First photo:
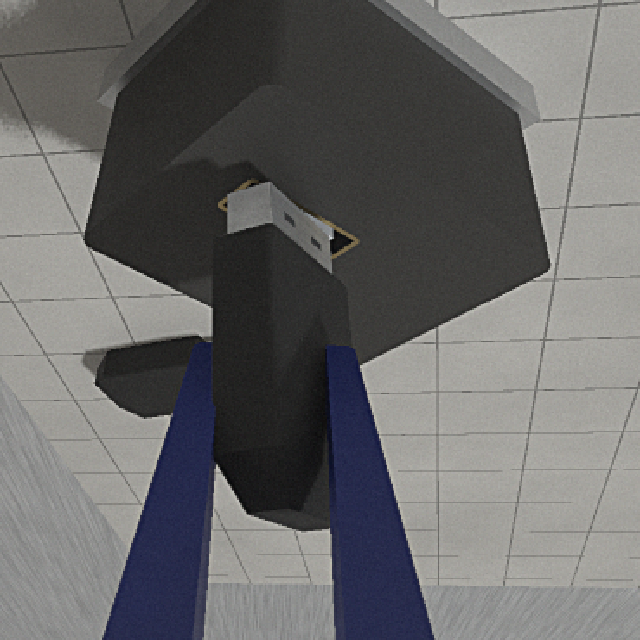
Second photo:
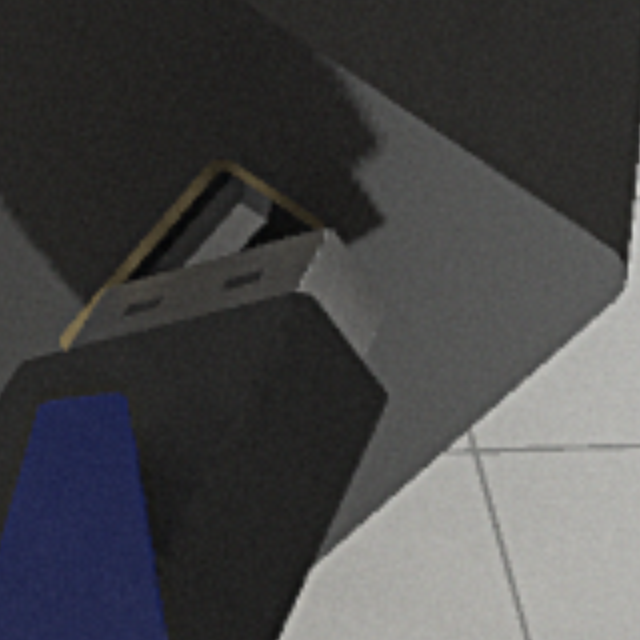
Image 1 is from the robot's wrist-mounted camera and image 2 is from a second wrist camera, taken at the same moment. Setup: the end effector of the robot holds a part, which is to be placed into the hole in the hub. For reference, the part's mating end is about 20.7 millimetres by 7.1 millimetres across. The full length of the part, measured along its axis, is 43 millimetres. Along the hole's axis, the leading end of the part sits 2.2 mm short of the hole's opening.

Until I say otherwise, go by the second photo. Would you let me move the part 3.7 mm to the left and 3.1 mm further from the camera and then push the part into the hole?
Not yet. Swing the part's back end 8° to the right and 8° nearer to the camera, pivoting on its tip. Roll it 22° anticlockwise, as seen from its back end. Then make that move, and push it straight in.

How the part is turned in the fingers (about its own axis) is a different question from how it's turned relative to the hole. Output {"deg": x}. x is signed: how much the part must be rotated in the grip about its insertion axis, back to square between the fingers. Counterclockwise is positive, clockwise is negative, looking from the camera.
{"deg": -28}

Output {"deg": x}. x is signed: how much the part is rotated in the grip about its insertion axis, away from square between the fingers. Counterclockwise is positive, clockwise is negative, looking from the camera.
{"deg": 28}
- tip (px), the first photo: [280, 215]
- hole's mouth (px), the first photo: [289, 223]
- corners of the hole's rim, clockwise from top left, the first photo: [222, 205], [253, 181], [355, 240], [322, 260]
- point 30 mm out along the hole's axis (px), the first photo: [283, 399]
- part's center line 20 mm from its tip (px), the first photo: [286, 341]
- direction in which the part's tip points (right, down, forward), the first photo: [-0.03, -0.84, 0.54]
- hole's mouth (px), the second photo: [187, 288]
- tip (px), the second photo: [241, 295]
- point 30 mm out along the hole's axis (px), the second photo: [65, 612]
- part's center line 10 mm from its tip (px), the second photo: [183, 399]
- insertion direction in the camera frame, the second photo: [0.29, -0.53, 0.80]
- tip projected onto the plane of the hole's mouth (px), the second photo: [248, 275]
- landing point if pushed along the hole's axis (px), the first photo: [281, 204]
